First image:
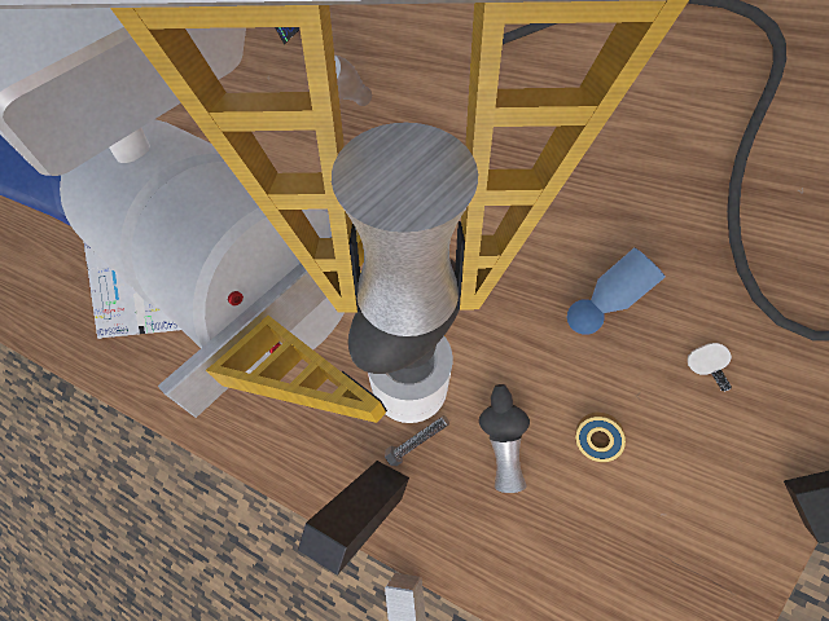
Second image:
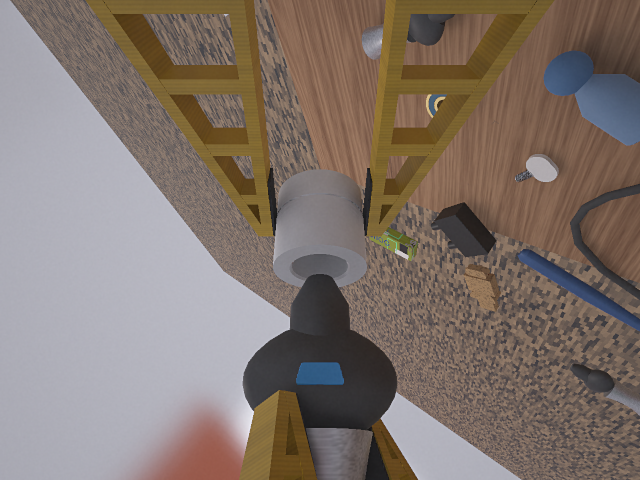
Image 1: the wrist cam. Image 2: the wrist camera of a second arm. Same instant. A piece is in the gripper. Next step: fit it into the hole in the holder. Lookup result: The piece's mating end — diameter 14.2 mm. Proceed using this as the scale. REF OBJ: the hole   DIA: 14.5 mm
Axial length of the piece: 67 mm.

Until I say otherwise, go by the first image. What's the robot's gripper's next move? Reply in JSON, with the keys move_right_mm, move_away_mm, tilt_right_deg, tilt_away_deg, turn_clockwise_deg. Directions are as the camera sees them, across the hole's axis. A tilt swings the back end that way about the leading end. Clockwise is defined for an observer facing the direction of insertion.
{"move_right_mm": 0.0, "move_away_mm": 0.0, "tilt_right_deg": 0, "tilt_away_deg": 0, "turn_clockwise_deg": 0}
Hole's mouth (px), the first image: (409, 358)
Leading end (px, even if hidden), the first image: (409, 353)
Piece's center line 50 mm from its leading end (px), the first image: (406, 244)
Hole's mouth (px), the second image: (319, 269)
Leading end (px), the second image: (320, 280)
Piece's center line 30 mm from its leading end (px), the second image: (320, 410)
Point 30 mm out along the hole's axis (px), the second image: (319, 394)
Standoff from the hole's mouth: 0.0031 m
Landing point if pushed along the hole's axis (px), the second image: (320, 269)
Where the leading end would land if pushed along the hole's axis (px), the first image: (409, 358)

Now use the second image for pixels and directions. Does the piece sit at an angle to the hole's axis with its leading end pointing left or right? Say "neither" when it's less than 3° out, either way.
neither

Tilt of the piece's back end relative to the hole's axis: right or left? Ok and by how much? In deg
0°
